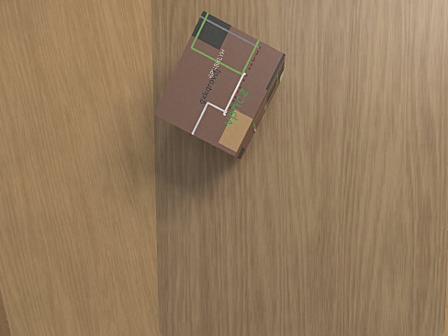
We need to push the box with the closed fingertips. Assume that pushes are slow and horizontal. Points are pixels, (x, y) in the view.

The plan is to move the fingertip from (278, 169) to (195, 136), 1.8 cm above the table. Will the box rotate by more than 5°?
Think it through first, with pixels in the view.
In the view, it goes mostly left.
The center of mass is at (224, 93).
The push's line passes below the center of mass.
Pushing left, below the center of mass, turns it clockwise.
Answer: Yes
